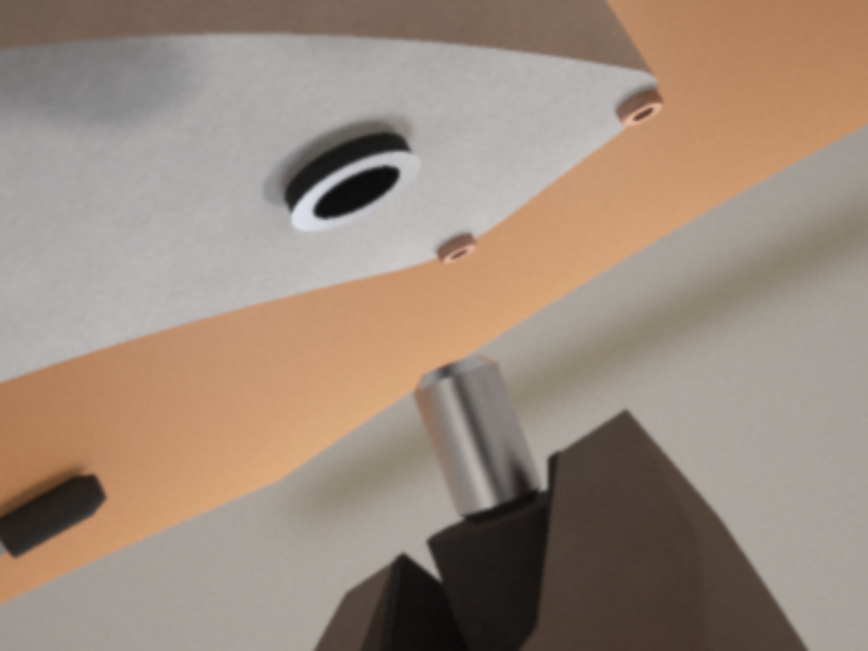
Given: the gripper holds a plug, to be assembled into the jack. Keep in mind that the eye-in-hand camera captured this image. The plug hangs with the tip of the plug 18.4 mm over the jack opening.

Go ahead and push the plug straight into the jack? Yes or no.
No. Tilt the plug's rear end 7.0° to the right and 2.4° toward the viewer, pivoting on its tip. Shift the plug 1 mm toward the viewer. Then slide it straight in.
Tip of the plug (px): (450, 365)
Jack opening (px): (356, 192)
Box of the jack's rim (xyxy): [312, 164, 400, 218]
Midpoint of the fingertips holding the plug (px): (525, 553)
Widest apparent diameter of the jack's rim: 97 px
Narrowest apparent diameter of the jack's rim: 35 px
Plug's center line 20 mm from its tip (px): (526, 573)
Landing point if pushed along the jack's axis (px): (363, 194)
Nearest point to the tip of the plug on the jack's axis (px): (445, 366)
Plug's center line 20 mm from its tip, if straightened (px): (552, 563)
